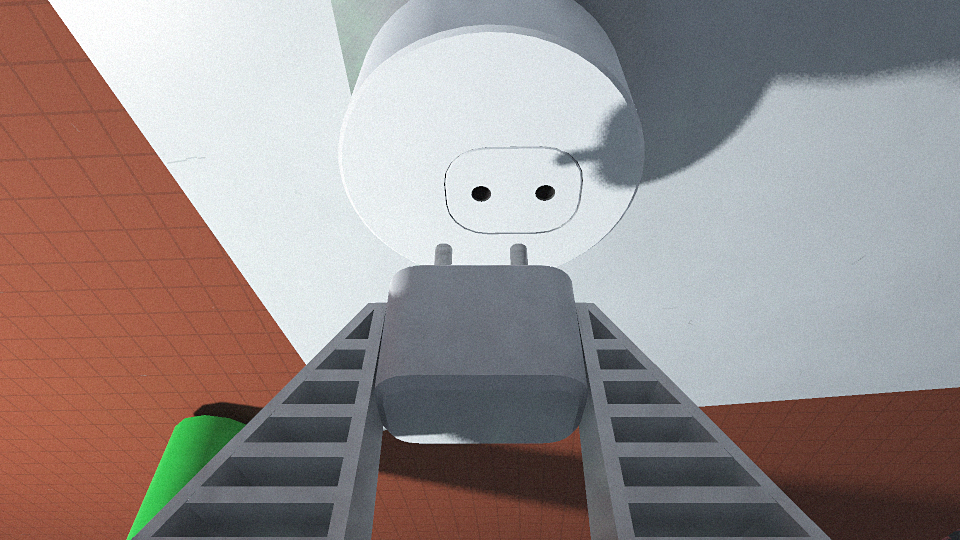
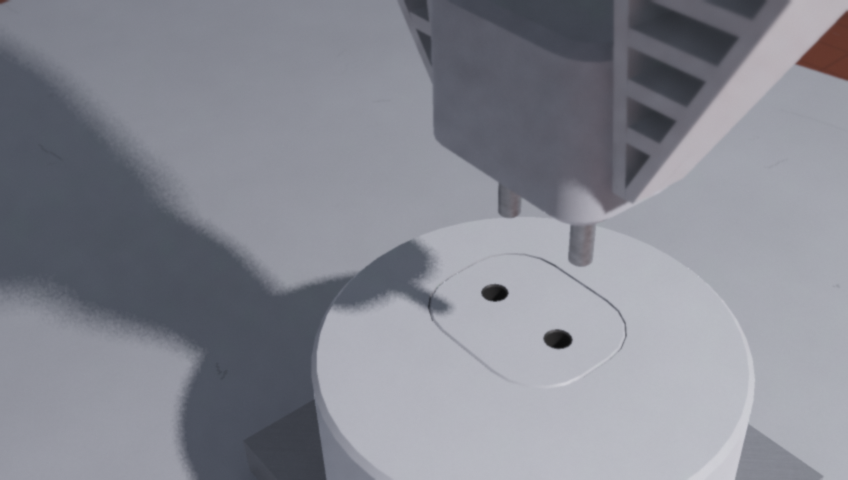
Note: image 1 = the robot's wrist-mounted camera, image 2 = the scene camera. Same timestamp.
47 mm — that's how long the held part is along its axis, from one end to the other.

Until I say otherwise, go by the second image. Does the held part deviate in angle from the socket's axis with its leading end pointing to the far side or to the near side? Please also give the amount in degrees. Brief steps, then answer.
Leading end at (543, 236)
30 mm back along its center line: (551, 90)
If it were straight, that would be at (550, 92)
The difference has a component of 2.3 px to the far side
At about 3.02 px/mm, that's 2.3 / 3.02 = 0.8 mm
Its tail end leans asin(0.8 / 30) = 2° that way, so its leading end points to the near side
Answer: Near side, 2°

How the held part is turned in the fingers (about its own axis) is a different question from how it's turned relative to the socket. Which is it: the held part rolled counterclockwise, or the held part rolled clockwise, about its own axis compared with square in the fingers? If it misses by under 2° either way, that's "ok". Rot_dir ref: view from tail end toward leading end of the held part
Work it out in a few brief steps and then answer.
Across its leading end, its midline runs from (535, 240) to (551, 232)
Square in the fingers, that would run from (535, 240) to (551, 232)
So it's rolled about 0°
Answer: ok

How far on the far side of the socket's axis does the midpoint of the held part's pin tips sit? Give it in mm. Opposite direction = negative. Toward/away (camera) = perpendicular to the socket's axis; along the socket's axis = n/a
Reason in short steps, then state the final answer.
The second image: leading end at (543, 236), socket at (525, 315)
The first image: leading end at (481, 248), socket at (513, 193)
Let g be the gap along the axis, d the offset away from the second image's camera, and s the offset to the right in the second image
s ≈ 2.9 mm
In the second image it looks 14.5 mm out along the axis: 0.74 g + 0.67 d - 0.01 s = 14.5
In the first image it looks -8.8 mm across the axis (right is positive): 0.67 d - 0.74 s = -8.8
Solving: g = 28.6 mm, d = -9.9 mm
Answer: -9.9

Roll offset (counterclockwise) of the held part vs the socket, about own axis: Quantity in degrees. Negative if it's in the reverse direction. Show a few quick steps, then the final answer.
Across its leading end, its midline runs from (535, 240) to (551, 232)
Matched to the socket, that would run from (535, 241) to (551, 232)
So it's rolled about 2° clockwise
Answer: -2

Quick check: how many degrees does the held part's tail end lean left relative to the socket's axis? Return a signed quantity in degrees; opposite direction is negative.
0

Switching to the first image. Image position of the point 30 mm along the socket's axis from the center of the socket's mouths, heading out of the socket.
(516, 265)

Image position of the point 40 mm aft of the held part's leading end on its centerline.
(481, 385)

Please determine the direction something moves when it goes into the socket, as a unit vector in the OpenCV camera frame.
[0.01, -0.72, 0.69]

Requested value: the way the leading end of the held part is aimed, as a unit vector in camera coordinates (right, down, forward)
[0.00, -0.74, 0.68]

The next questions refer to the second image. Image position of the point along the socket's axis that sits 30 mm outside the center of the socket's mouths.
(529, 197)

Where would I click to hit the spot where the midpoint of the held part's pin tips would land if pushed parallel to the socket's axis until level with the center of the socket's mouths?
(538, 349)

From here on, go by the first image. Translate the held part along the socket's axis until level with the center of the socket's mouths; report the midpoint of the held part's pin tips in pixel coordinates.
(482, 180)

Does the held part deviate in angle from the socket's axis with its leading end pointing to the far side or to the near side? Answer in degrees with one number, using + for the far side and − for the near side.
-1

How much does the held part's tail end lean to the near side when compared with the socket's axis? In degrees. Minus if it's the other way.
-1
